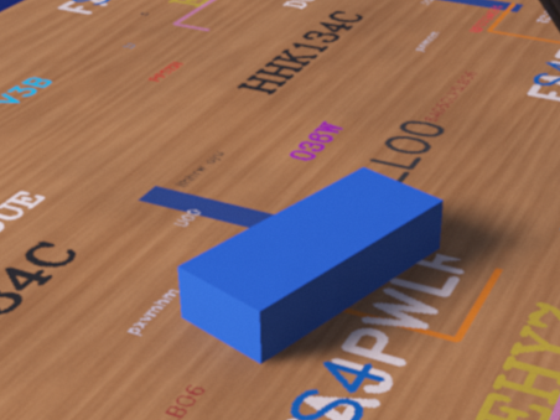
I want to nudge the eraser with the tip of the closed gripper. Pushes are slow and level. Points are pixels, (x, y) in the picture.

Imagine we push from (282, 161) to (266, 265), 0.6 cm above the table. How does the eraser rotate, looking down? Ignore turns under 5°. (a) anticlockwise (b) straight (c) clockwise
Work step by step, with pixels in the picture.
In the picture, it goes mostly down.
The center of mass is at (316, 256).
The push's line passes left of the center of mass.
Pushing down, left of the center of mass, turns it counterclockwise.
Answer: a
